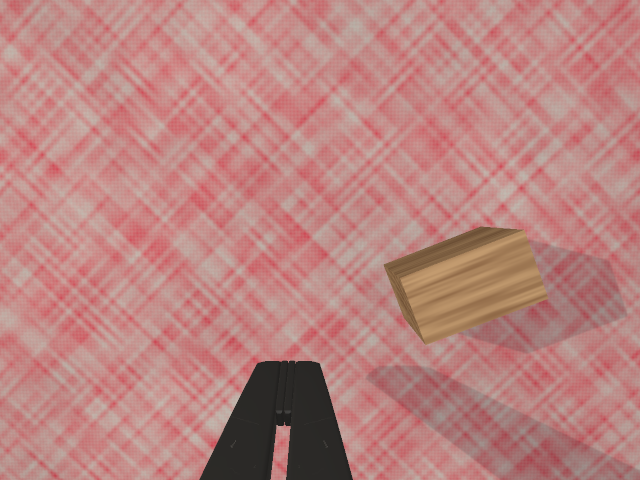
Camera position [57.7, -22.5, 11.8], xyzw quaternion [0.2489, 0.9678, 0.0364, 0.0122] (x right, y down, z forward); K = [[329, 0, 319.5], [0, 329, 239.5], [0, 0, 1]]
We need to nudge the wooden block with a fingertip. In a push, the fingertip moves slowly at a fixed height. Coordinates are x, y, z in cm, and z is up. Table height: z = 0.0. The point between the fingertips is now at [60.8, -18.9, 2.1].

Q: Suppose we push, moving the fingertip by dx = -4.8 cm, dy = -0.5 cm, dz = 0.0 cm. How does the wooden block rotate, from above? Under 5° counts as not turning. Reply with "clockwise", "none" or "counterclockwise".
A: clockwise
